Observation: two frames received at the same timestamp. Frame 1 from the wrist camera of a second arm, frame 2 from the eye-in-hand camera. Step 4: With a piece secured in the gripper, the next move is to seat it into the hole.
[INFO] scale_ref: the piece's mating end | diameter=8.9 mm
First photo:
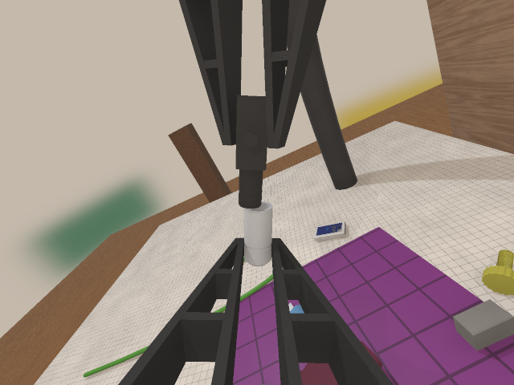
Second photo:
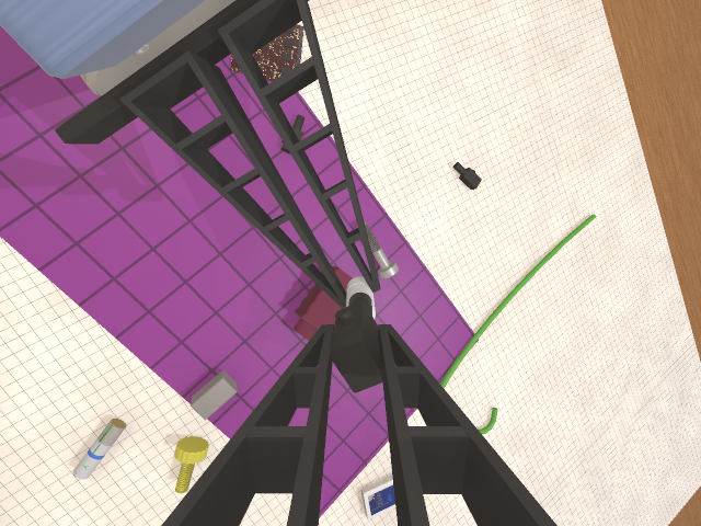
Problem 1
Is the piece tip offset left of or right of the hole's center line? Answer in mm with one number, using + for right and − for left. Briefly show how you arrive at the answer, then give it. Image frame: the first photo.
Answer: Tip at (249, 204), hole at (258, 205)
Gap along the axis ≈ 2.7 mm
Pushed straight in, it lands at (249, 211)
Its miss has a component of 8.2 px left
Scale that way ≈ 2.48 px/mm
Offset = 8.2 / 2.48 = 3.3 mm
=> -3.3

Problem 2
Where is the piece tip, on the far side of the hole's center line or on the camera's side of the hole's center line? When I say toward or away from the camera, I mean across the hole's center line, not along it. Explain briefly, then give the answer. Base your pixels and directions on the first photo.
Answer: The first photo: tip at (249, 204), hole at (258, 205)
The second photo: tip at (360, 302), hole at (360, 314)
Let g be the gap along the axis, d the offset away from the first photo's camera, and s the offset to the right in the first photo
s ≈ -3.3 mm
In the first photo it looks 0.4 mm out along the axis: 0.94 g + 0.34 d + 0.01 s = 0.4
In the second photo it looks -4.7 mm out along the axis: 0.49 g + 0.77 d + 0.4 s = -4.7
Solving: g = 2.7 mm, d = -6.1 mm
=> Camera's side

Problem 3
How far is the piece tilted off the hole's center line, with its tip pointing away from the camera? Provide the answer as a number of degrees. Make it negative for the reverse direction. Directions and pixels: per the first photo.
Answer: +1
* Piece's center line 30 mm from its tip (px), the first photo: (252, 124)
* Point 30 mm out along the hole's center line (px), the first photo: (258, 131)
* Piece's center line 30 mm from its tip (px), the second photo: (358, 348)
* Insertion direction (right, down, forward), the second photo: [0.01, -0.36, 0.93]
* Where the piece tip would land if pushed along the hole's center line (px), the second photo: (360, 298)

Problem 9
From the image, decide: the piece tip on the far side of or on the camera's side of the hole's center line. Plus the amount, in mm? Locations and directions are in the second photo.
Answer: Camera's side, 7.0 mm

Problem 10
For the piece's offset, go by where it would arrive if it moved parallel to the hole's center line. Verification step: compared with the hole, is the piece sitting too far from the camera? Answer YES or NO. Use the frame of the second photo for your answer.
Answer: NO

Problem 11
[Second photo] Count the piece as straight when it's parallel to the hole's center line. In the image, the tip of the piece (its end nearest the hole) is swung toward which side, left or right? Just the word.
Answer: right

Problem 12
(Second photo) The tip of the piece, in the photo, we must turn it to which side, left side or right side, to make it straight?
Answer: left
